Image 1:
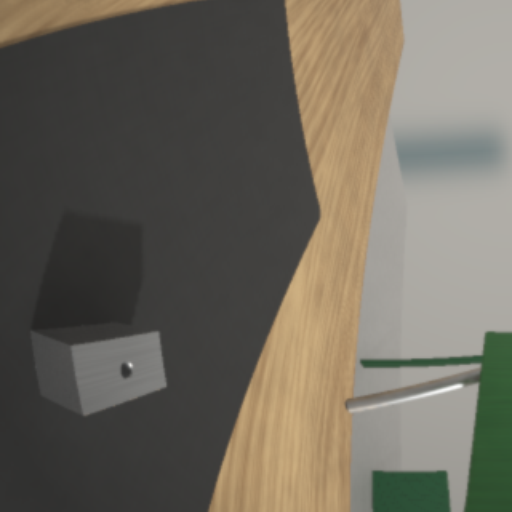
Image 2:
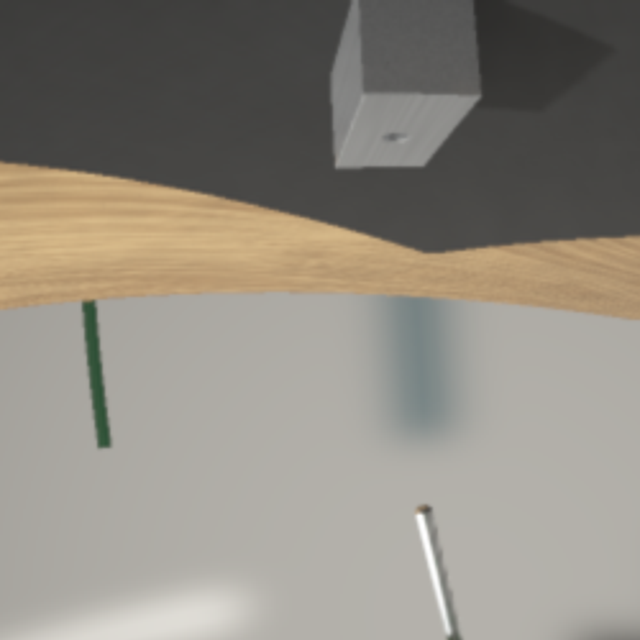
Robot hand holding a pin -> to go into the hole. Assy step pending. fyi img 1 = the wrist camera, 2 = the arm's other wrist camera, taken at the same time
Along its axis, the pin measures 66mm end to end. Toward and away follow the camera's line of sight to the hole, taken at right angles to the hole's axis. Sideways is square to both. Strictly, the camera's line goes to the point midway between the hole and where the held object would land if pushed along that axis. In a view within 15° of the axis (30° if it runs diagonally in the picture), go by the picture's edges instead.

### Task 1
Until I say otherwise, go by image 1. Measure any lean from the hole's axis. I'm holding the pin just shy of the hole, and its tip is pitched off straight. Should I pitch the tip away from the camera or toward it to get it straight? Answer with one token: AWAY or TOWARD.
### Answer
AWAY
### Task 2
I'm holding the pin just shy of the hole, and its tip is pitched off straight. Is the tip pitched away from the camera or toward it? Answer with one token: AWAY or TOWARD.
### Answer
TOWARD
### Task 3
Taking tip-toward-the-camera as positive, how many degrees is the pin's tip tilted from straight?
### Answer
4 degrees
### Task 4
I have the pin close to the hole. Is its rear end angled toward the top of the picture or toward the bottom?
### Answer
Top
